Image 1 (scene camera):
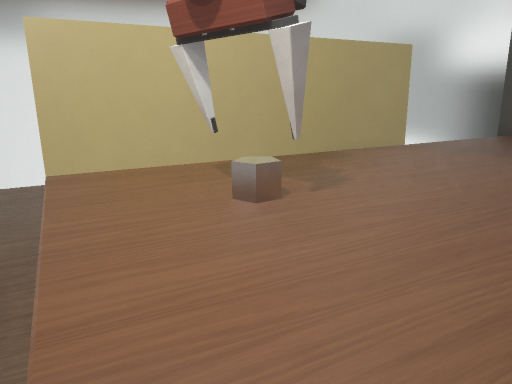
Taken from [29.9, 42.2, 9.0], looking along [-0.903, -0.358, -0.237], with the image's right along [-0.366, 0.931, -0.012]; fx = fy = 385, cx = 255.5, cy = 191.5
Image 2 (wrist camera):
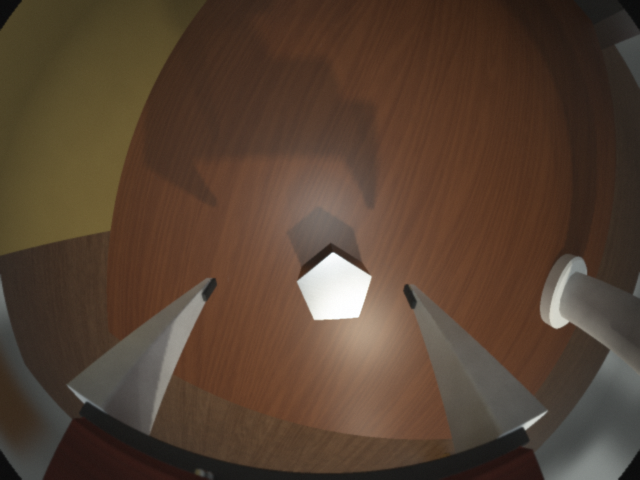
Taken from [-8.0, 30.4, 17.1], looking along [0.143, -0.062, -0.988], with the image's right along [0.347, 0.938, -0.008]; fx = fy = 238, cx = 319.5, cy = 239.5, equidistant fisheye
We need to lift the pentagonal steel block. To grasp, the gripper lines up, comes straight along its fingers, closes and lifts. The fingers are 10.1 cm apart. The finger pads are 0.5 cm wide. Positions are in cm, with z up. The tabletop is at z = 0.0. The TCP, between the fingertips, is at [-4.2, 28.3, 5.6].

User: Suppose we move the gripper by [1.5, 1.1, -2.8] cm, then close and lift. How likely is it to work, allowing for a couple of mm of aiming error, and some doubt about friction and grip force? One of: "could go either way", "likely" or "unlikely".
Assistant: likely
